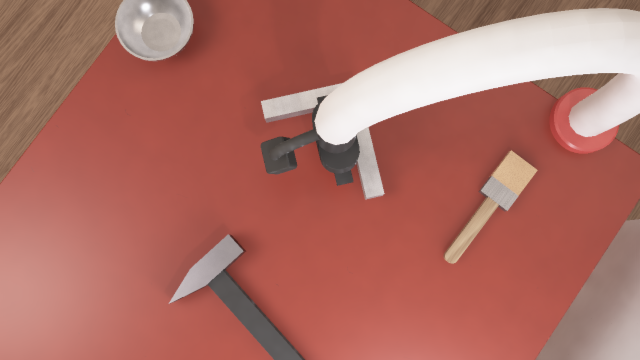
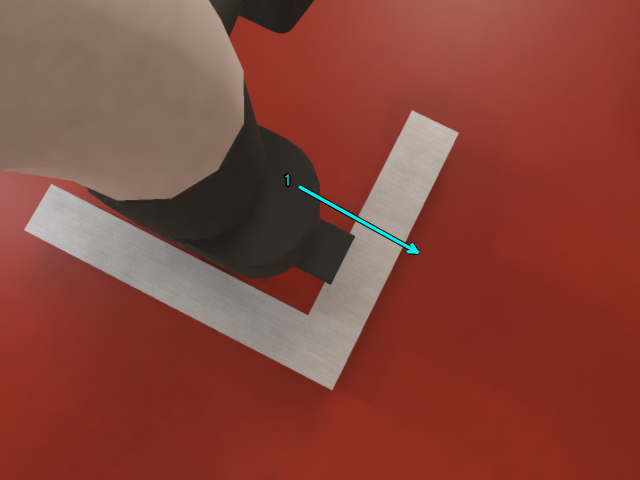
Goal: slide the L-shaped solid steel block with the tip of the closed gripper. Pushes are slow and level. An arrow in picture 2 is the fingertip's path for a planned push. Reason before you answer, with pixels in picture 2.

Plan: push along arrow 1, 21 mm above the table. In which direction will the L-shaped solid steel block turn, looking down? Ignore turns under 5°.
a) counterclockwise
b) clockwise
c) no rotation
Center of mass: [271, 262]
Path: [300, 187] to [417, 252]
Looking along the push, its line passes 38 mm left of the center of mass.
Pushing on the left turns it clockwise.
Answer: b
